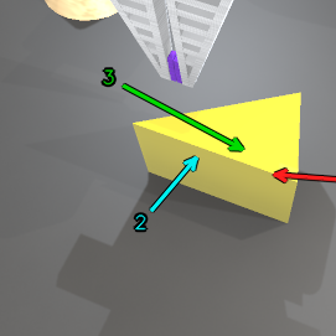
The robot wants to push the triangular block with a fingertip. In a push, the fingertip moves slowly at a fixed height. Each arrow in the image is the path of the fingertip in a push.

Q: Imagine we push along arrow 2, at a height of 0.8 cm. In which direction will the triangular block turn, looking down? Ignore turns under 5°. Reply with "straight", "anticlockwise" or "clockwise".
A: clockwise
